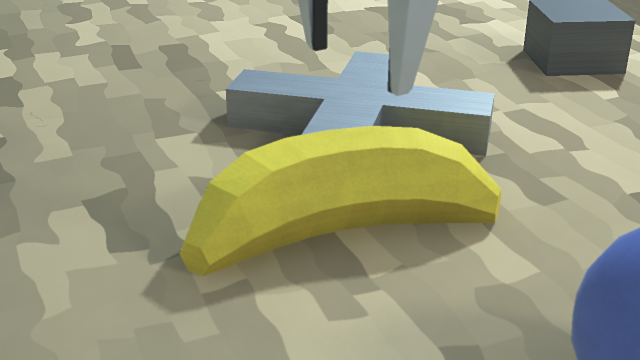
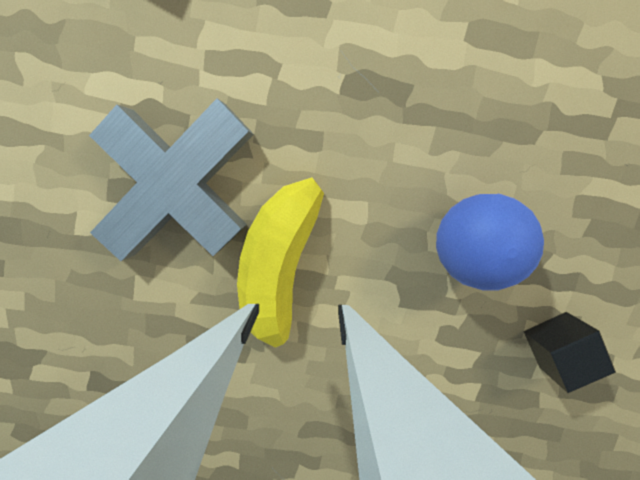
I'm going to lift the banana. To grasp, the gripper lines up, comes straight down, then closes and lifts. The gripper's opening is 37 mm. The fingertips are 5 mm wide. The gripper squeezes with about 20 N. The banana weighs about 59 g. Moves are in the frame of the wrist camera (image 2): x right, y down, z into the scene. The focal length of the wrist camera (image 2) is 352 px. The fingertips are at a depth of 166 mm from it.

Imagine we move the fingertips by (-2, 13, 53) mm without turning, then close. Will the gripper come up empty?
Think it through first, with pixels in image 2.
Open fingertips: (270, 312) and (330, 313)
Their height above the table: 13 mm
Way in: a finger hits the banana at (265, 319).
Answer: Yes
